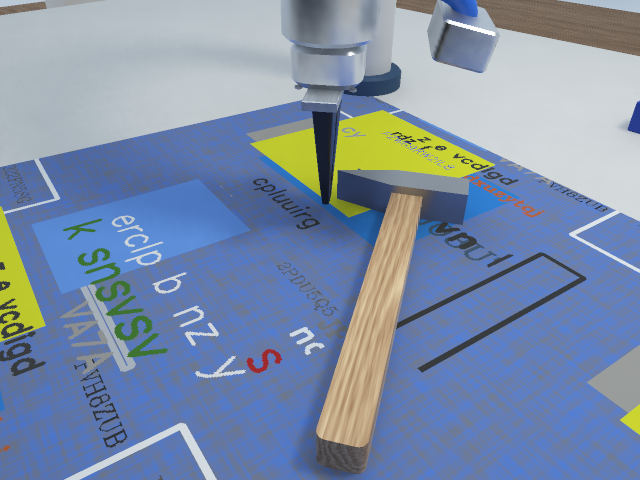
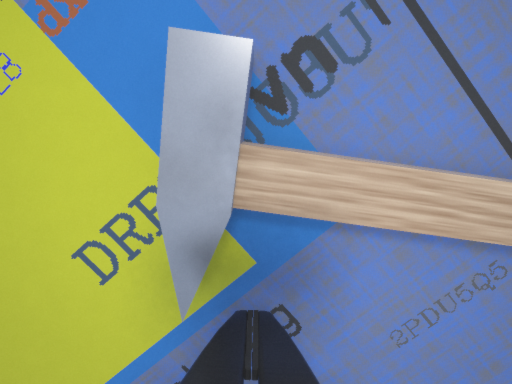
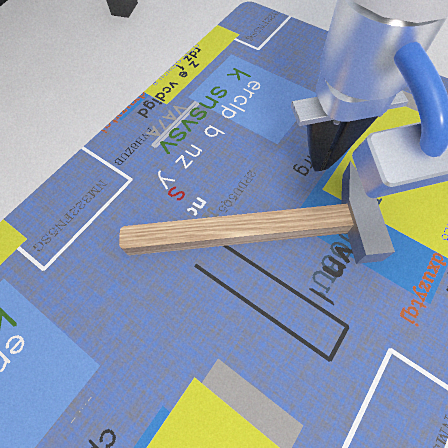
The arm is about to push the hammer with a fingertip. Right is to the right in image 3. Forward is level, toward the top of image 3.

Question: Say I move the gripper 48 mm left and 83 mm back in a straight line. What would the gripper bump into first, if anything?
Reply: The hammer
